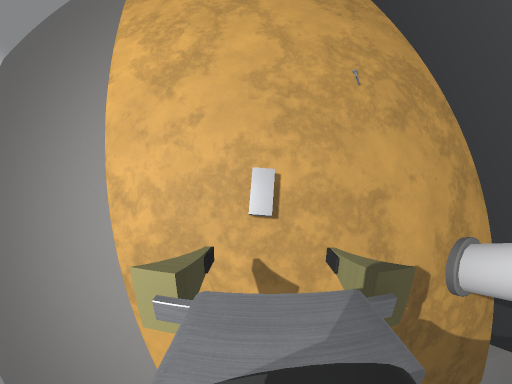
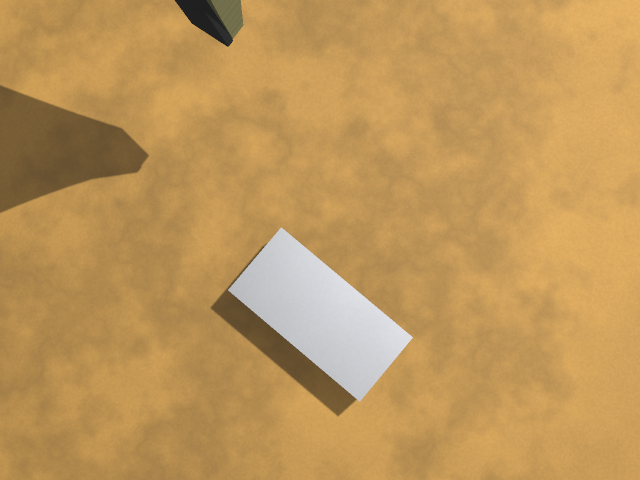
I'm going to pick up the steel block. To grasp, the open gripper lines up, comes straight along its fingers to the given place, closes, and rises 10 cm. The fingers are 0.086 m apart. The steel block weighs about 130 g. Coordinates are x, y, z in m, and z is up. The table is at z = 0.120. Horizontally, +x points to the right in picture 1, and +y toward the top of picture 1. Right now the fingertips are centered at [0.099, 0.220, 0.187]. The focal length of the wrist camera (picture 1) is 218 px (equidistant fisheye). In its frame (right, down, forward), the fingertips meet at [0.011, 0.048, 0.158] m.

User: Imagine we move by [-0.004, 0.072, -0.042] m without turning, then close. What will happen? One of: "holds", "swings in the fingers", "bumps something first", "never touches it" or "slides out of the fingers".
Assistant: never touches it

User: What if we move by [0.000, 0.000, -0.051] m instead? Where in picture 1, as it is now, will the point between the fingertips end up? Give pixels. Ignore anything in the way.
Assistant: [267, 250]

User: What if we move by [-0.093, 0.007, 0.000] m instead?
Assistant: [155, 242]

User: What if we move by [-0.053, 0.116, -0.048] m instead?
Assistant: [217, 138]
